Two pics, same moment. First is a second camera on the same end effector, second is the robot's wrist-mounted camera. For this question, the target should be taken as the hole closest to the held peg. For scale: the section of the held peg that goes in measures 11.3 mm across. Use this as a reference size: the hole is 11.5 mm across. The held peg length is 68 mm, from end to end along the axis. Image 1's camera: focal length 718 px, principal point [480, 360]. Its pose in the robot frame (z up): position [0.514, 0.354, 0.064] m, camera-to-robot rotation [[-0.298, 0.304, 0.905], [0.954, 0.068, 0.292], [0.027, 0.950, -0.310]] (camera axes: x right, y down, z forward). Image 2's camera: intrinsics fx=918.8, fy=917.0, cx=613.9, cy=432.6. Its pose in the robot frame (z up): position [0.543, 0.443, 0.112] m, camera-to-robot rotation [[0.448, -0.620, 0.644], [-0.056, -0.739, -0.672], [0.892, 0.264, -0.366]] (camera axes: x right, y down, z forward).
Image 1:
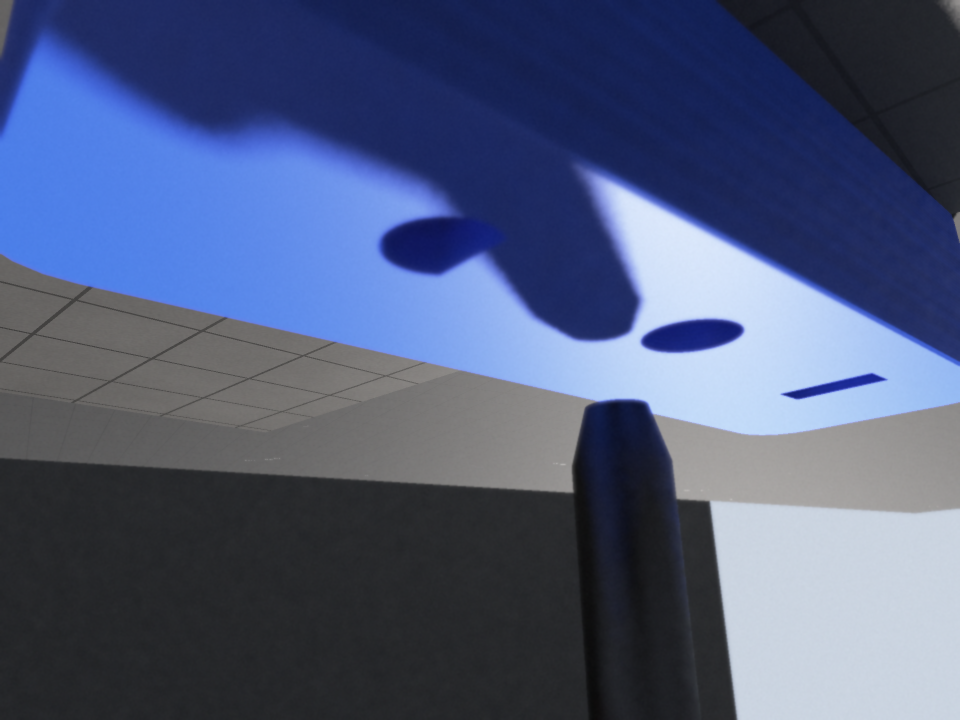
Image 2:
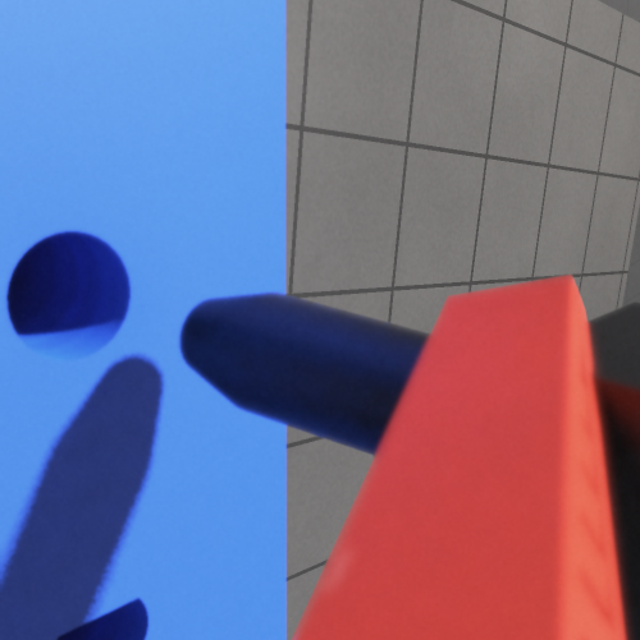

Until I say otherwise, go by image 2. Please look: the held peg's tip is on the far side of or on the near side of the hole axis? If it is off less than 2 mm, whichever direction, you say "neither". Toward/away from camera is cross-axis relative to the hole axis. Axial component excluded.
far side

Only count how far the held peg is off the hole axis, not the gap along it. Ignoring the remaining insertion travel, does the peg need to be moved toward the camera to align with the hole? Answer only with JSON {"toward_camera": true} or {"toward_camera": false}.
{"toward_camera": true}
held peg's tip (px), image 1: [616, 406]
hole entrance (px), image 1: [691, 336]
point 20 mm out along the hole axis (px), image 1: [714, 515]
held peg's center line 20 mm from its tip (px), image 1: [632, 586]
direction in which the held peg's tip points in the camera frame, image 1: [-0.03, -0.95, 0.31]
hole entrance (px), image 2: [72, 296]
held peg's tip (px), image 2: [212, 336]
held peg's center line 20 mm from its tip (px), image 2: [381, 388]
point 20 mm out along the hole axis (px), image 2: [242, 349]
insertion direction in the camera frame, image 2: [-0.89, -0.26, 0.37]
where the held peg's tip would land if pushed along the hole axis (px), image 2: [159, 320]
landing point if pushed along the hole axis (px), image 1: [611, 350]

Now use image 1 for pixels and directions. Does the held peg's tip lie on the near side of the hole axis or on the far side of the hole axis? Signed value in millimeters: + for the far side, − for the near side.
1.9
